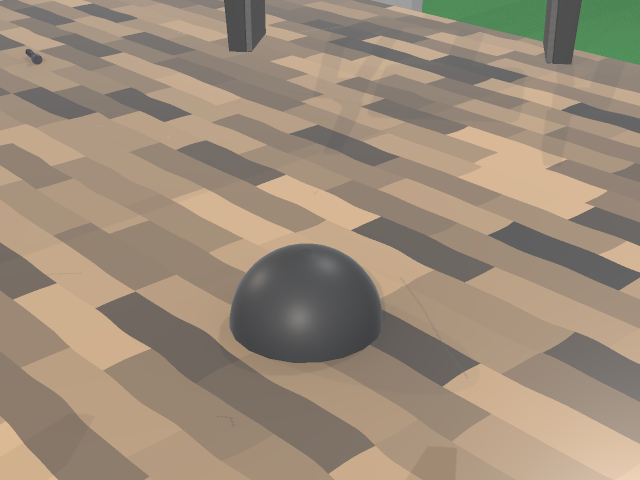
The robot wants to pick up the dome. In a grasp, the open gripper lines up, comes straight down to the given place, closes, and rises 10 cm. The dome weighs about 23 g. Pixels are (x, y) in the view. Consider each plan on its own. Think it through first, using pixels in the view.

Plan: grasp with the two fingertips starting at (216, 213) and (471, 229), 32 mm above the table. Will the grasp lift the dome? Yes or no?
Way in: clear.
Between the pads: nothing. They close 6 mm short of it.
Answer: No

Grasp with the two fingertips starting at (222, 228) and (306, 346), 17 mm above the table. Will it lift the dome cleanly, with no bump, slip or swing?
Way in: clear.
The fingers overlap it by 9 mm from their tips.
They meet a corner or a slope.
That's too steep for friction to hold.
Answer: No.

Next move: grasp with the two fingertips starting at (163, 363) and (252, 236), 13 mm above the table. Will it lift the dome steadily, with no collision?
Way in: clear.
The fingers overlap it by 5 mm from their tips.
They only catch its edge, so the first finger pushes it aside.
Answer: No.

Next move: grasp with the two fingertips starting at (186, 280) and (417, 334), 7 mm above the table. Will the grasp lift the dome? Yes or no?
Way in: clear.
The fingers overlap it by 19 mm from their tips.
Width at the pads: 50 mm
Once gripped, the pads press on it about 15° from head-on.
Weight: about 23 g
Center of mass: (306, 295), 4 mm horizontally from the middle of where it's gripped
The pads can hold that.
Answer: Yes
